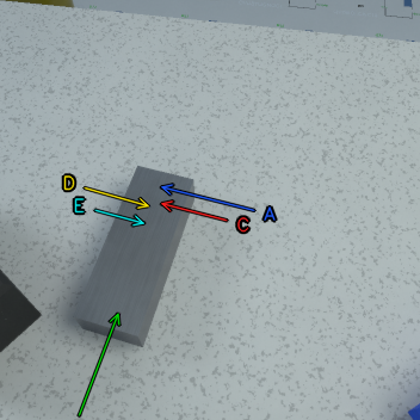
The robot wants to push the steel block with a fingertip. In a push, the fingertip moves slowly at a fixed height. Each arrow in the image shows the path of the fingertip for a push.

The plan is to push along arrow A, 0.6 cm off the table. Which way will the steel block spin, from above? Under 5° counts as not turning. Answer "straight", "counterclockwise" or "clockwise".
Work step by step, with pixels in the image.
The push goes from (254, 210) to (162, 187).
In the image, it goes mostly left.
The center of mass is at (140, 251). Projected to the push's height, it's at (141, 256).
The push's line passes above the center of mass.
Pushing left, above the center of mass, turns it counterclockwise.
Answer: counterclockwise
